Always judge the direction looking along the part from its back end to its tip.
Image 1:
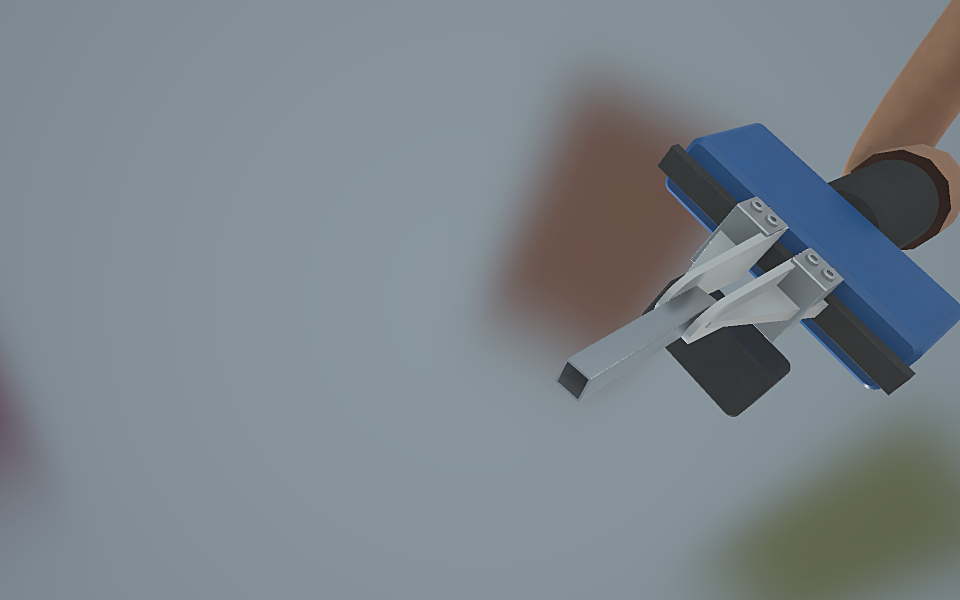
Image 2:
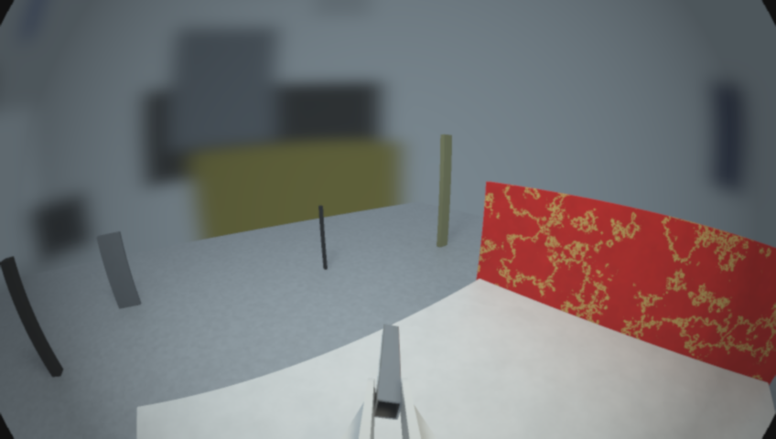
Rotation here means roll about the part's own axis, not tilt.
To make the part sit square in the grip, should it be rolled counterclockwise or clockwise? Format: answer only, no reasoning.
counterclockwise
